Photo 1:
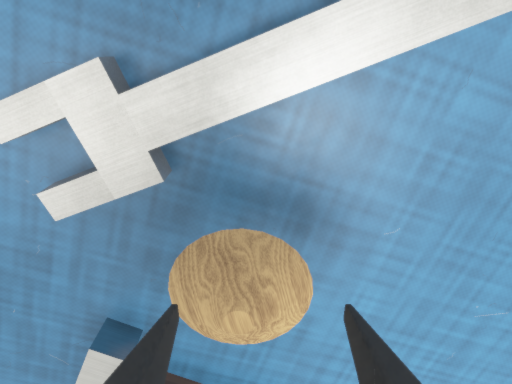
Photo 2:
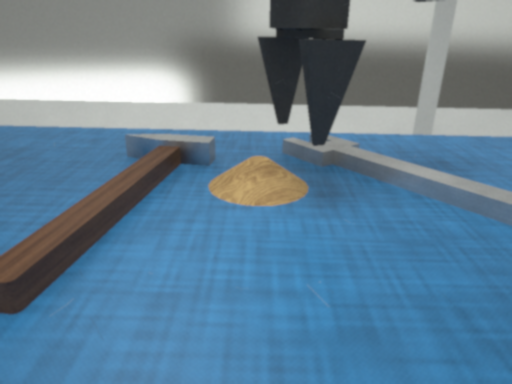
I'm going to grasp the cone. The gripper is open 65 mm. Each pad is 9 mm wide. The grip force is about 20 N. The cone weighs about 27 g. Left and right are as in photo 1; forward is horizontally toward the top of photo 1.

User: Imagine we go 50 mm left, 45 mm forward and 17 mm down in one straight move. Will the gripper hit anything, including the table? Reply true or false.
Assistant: false
